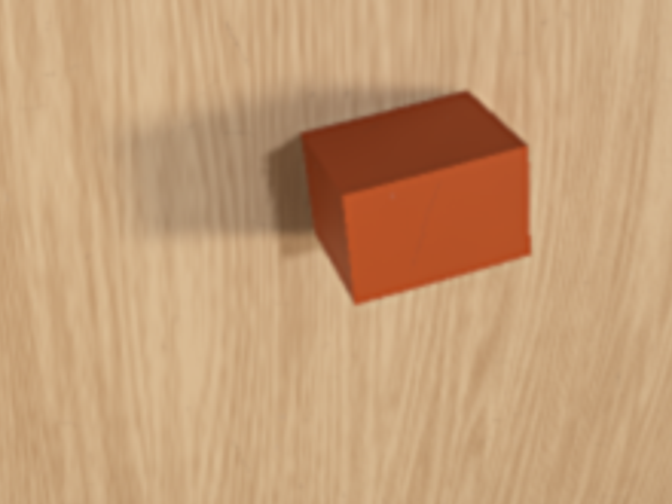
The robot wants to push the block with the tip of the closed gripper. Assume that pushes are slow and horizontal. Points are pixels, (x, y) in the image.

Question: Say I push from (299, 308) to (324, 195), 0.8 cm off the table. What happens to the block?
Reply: It slides, and turns clockwise by about 25° (seen from above).
